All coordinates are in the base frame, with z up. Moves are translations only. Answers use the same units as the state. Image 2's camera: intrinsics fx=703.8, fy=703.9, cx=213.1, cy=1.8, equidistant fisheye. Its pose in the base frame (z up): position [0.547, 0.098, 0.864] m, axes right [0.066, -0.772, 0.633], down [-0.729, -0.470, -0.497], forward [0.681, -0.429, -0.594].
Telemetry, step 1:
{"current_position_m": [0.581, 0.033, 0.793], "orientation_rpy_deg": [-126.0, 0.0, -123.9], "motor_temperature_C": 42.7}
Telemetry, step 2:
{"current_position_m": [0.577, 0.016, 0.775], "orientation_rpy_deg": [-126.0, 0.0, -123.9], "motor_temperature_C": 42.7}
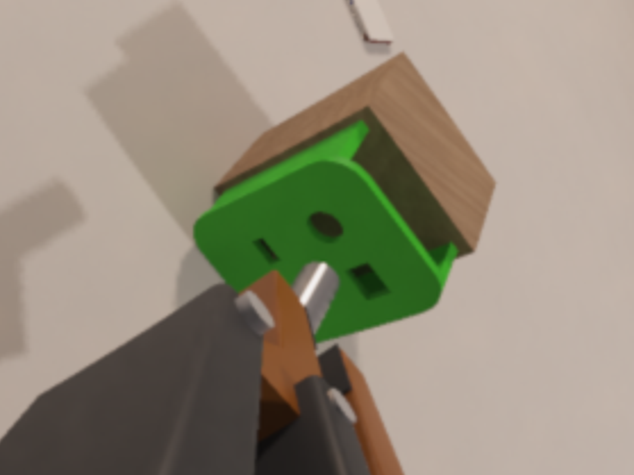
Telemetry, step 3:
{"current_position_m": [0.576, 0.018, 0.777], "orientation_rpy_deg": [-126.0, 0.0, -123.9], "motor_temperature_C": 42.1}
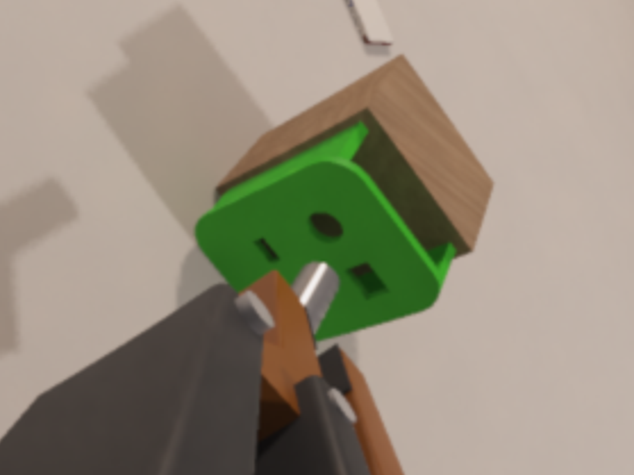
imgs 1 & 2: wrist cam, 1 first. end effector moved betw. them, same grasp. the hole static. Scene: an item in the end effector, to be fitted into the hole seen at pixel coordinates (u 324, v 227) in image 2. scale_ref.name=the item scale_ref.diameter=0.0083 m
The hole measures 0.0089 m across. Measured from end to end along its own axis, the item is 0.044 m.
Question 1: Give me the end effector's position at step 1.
[0.581, 0.033, 0.793]
